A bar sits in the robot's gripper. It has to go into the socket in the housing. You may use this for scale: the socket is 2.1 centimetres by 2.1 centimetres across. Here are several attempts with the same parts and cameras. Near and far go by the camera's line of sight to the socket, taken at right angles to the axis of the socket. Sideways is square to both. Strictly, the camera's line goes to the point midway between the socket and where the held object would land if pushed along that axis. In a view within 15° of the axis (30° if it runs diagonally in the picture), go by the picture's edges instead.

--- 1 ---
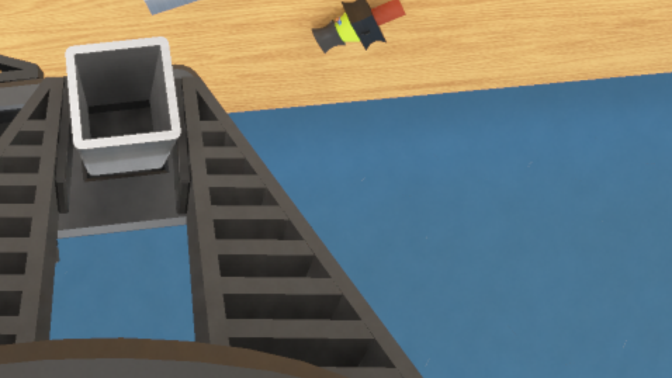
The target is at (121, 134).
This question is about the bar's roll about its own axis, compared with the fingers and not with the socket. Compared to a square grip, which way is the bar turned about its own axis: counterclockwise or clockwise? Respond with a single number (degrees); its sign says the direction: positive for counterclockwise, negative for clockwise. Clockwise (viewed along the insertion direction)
7
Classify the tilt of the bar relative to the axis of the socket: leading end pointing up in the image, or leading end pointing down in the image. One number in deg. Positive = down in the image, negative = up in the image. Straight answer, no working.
0
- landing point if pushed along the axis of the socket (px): (122, 135)

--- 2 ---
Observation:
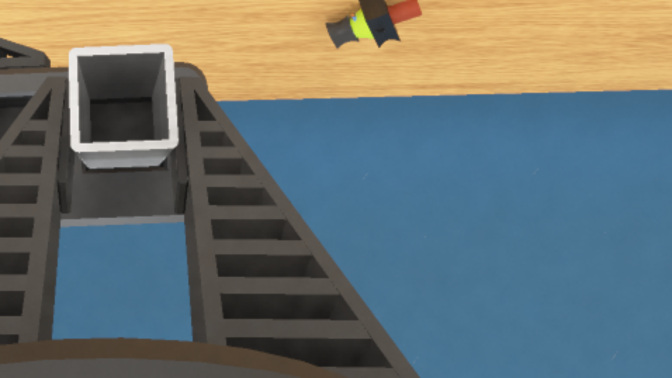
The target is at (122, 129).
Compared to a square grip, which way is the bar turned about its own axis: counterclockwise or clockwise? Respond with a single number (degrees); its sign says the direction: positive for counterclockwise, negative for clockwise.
3
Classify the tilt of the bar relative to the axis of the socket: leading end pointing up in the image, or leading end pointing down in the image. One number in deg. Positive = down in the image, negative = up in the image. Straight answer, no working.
0
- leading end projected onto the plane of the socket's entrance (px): (122, 130)

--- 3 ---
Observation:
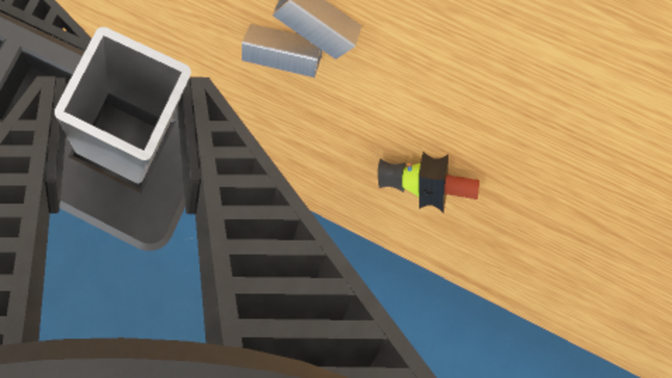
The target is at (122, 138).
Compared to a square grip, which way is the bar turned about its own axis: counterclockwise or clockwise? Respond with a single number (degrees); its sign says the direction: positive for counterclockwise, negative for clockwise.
-26
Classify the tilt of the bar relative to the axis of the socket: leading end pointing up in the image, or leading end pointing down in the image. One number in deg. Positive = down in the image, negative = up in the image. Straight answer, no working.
0
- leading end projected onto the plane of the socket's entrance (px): (122, 140)

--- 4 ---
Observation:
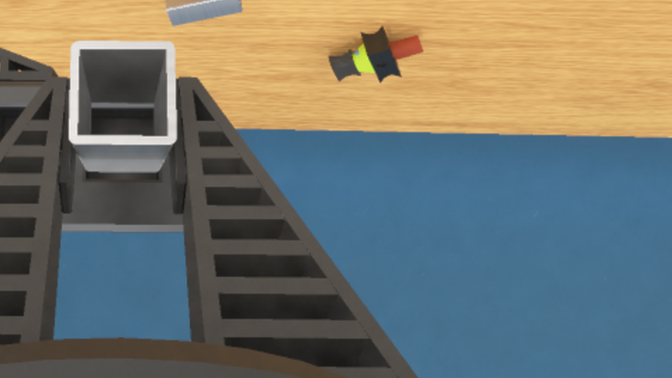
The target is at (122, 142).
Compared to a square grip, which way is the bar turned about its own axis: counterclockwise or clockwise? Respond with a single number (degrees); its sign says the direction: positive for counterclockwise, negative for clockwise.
0
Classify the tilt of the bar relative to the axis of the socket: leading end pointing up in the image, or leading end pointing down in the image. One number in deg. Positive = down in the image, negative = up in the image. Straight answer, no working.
0
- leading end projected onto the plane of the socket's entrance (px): (122, 142)

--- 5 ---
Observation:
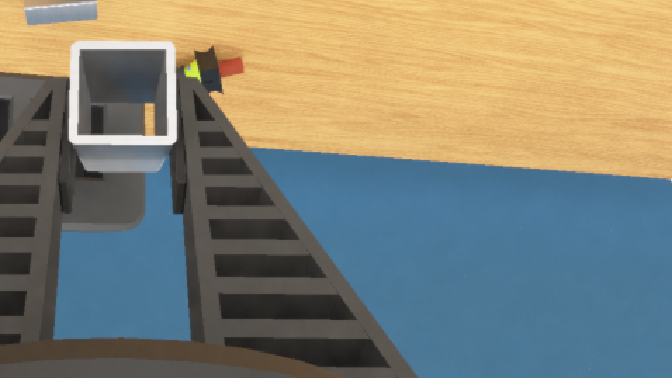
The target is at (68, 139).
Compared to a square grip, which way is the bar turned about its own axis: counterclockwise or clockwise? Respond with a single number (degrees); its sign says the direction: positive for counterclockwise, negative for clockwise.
0
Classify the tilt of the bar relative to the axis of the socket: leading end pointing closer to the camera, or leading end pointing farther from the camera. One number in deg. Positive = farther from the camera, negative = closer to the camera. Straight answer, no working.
17
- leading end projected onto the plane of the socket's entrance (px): (104, 142)

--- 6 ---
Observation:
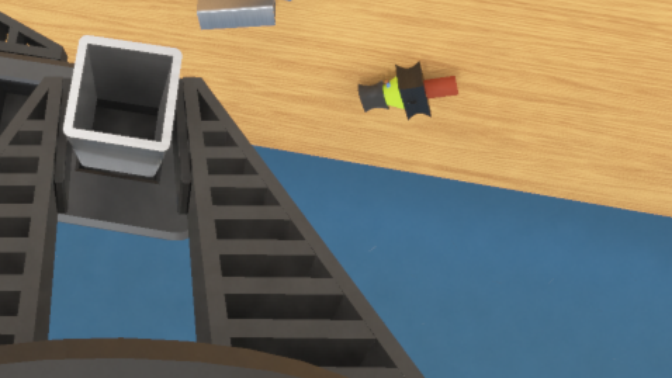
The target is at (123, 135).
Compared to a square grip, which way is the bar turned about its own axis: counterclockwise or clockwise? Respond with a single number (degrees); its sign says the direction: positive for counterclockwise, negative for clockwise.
-9
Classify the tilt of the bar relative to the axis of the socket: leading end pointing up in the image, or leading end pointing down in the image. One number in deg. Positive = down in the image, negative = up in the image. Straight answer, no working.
0
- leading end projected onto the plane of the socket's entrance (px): (123, 135)

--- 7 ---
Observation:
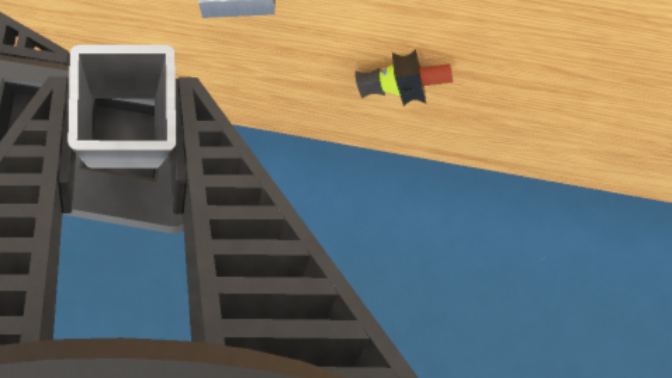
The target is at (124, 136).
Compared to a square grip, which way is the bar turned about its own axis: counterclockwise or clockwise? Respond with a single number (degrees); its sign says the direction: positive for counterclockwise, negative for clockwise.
0
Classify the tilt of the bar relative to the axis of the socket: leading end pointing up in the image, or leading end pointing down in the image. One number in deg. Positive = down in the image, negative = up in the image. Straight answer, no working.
0
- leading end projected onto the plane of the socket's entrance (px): (123, 136)

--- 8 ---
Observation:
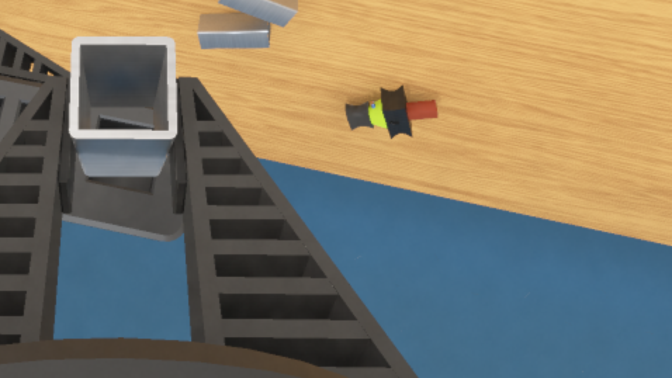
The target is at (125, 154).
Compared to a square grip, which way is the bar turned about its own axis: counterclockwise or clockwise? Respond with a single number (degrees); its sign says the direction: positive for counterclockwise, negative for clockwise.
0
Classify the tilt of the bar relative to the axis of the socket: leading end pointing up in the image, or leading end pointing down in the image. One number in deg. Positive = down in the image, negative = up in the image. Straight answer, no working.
2
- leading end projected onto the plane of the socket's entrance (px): (122, 158)
